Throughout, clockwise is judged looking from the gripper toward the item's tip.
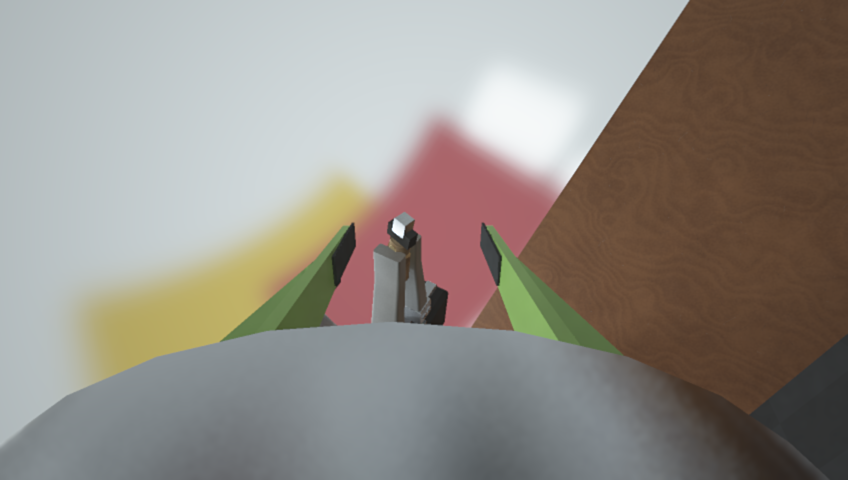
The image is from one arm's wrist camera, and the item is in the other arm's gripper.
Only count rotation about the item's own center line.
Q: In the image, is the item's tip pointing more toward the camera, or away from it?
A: Toward

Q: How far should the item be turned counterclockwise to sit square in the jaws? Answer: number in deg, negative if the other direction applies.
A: -12

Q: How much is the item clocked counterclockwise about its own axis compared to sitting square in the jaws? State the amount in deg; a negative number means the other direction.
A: 12
